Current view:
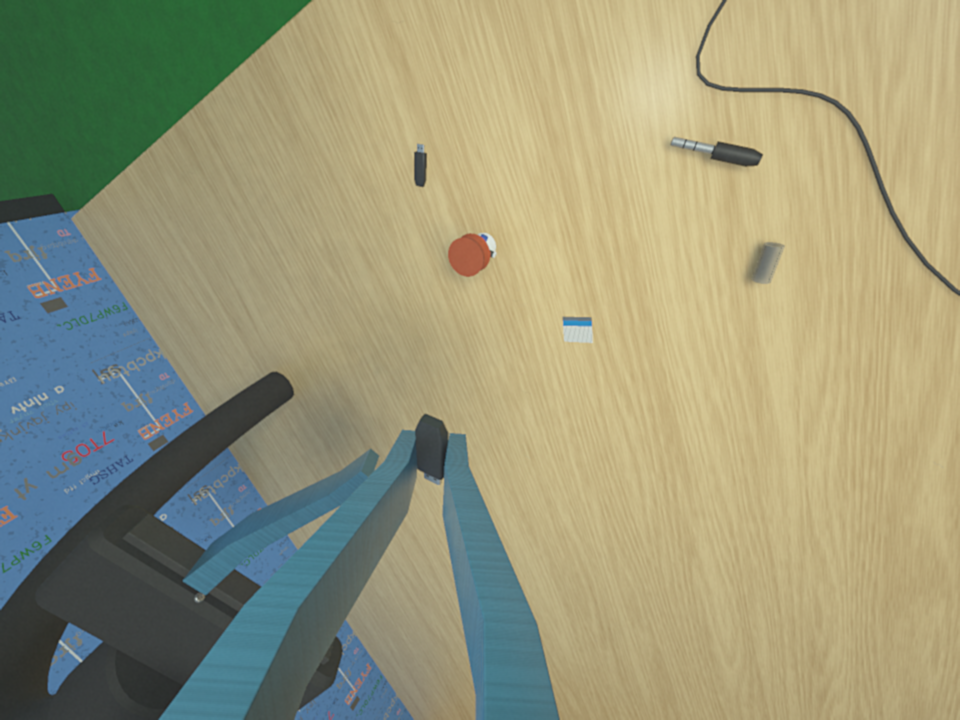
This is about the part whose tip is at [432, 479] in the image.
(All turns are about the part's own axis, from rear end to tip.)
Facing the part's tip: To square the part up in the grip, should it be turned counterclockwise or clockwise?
Clockwise
